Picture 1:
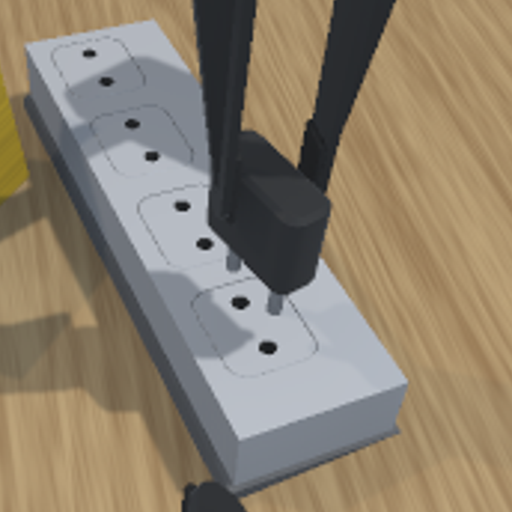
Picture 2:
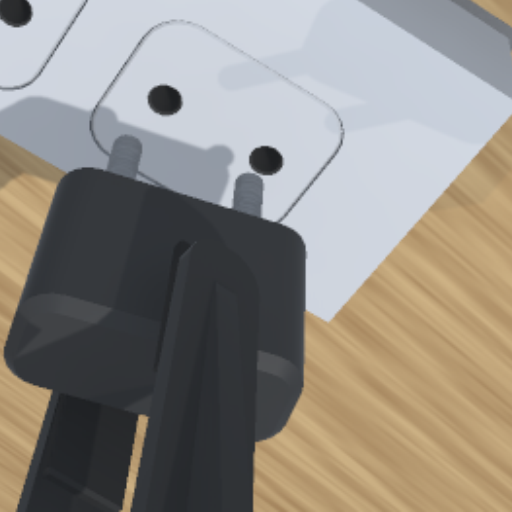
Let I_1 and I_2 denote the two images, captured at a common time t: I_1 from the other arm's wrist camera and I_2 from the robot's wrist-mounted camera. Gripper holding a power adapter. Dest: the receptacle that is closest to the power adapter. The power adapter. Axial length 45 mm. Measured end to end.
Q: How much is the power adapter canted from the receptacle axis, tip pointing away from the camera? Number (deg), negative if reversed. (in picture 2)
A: -1

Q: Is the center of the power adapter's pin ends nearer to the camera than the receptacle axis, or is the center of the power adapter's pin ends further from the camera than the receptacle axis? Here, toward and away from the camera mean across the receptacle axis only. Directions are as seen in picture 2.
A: Nearer

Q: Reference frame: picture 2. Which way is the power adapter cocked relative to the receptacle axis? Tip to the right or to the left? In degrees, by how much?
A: Left, 4°

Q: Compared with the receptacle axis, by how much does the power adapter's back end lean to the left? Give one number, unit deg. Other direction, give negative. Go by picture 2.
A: -4

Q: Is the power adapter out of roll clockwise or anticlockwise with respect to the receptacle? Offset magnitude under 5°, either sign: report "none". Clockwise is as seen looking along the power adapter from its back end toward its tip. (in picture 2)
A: Anticlockwise

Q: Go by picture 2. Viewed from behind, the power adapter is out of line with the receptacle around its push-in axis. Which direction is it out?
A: Counterclockwise

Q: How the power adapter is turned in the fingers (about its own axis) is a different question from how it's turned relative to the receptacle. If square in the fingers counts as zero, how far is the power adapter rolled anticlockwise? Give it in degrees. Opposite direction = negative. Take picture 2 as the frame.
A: 20

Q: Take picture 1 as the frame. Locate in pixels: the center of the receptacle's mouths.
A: [254, 324]

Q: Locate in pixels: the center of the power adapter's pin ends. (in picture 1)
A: [253, 289]

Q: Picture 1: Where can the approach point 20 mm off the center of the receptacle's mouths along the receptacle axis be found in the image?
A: [259, 276]

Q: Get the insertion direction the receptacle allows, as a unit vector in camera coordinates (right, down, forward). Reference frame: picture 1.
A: [-0.06, 0.61, 0.79]

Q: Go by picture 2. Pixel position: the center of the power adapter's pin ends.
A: [189, 164]

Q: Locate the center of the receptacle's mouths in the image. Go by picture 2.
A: [216, 130]

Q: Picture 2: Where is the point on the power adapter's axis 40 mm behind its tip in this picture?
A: [157, 352]

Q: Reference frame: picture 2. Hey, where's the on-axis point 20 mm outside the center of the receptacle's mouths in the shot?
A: [197, 201]

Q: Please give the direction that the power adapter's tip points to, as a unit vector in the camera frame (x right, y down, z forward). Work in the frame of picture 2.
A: [0.01, -0.48, 0.88]

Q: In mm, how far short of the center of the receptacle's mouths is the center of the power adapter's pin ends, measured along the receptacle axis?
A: 12.4 mm

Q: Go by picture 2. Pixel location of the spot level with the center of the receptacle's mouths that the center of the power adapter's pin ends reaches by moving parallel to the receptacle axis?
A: [201, 122]

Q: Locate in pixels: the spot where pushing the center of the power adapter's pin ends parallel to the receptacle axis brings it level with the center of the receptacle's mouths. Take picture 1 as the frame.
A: [249, 318]
